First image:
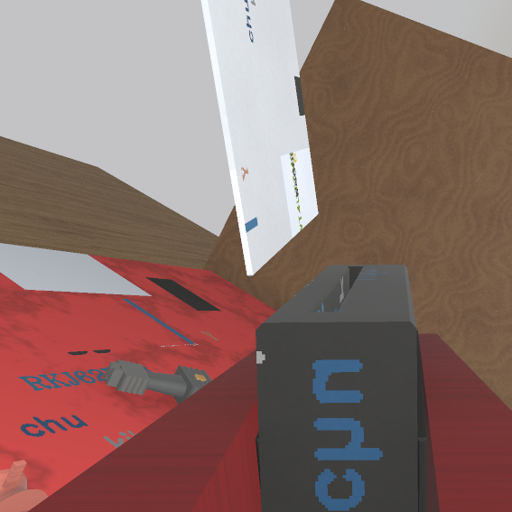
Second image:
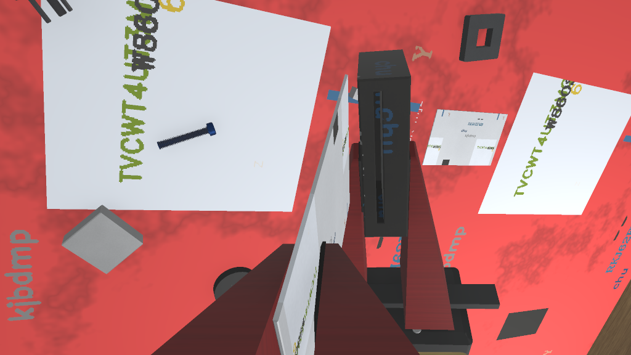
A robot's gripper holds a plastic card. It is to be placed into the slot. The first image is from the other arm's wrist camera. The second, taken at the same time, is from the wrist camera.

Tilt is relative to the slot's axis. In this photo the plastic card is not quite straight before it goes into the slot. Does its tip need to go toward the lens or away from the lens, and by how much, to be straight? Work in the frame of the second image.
Away from the lens, 9°
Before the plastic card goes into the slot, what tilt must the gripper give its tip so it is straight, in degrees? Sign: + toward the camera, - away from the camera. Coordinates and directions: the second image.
-9°
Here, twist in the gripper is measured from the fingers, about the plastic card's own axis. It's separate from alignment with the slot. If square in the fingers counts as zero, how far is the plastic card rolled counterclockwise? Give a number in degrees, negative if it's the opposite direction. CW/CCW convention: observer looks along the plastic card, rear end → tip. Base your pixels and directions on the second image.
1
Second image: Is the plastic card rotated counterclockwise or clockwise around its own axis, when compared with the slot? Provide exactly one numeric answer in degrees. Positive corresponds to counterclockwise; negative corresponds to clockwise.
-3
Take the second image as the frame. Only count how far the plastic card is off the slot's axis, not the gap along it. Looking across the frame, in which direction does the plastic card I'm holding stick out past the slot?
To the left.
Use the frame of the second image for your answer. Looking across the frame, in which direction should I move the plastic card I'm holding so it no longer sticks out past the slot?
To the right.
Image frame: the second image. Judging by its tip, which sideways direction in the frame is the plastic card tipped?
Right
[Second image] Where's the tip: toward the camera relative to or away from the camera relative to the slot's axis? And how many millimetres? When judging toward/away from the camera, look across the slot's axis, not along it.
Toward, 10.8 mm
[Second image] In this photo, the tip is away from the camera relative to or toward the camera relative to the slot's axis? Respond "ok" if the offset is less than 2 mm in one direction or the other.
Toward
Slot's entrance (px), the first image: (344, 282)
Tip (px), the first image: (291, 238)
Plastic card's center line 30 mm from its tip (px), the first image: (266, 73)
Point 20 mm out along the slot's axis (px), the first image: (342, 164)
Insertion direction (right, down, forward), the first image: [0.01, 1.00, 0.09]
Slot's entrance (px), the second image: (379, 163)
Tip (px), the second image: (347, 145)
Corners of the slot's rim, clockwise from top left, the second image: (373, 92), (381, 91), (383, 223), (376, 223)
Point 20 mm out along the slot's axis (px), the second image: (380, 191)
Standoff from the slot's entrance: 7.1 mm
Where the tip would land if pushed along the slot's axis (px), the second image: (348, 137)
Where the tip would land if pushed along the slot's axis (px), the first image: (292, 275)
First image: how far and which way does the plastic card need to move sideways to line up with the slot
9.3 mm right
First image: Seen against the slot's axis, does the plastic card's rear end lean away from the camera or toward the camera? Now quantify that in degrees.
Toward, 8 degrees
